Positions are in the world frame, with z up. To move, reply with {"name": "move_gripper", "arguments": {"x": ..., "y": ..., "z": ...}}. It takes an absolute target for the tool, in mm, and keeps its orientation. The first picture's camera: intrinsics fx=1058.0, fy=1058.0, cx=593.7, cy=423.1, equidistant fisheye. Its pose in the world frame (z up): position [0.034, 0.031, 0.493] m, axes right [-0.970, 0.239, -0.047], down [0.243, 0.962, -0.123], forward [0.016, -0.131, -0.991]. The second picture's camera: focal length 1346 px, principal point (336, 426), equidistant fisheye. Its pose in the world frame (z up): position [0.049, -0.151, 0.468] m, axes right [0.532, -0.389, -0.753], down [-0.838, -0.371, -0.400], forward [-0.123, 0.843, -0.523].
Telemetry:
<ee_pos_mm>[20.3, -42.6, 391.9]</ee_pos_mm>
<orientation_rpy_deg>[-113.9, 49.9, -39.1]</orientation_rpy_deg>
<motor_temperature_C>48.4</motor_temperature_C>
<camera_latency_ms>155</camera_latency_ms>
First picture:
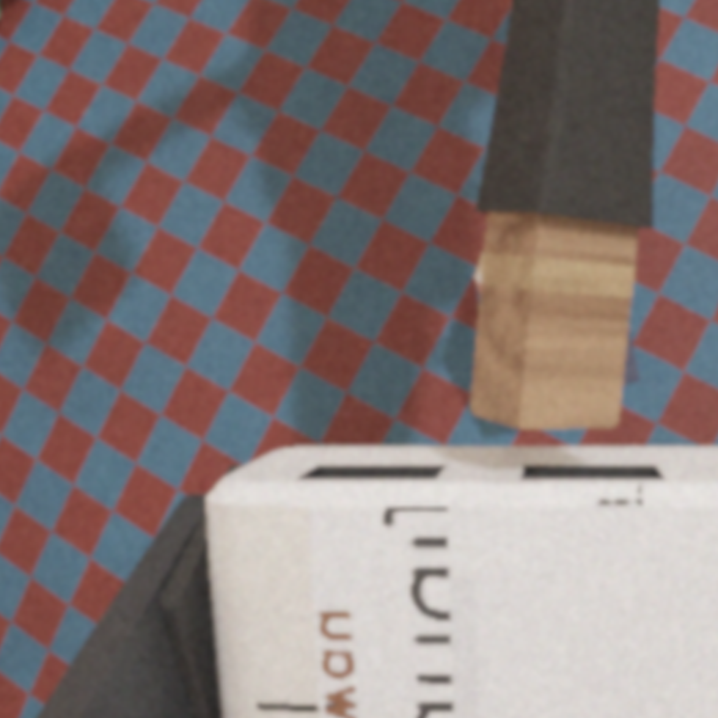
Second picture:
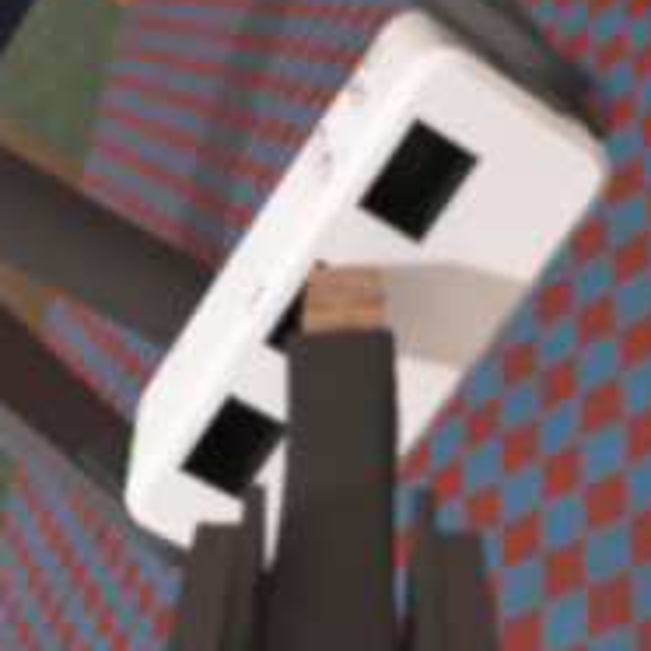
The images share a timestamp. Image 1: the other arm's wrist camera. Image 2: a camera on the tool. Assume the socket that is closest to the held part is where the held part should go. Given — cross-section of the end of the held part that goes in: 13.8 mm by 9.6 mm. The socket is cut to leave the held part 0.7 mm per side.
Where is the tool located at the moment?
[20.3, -42.6, 391.9]
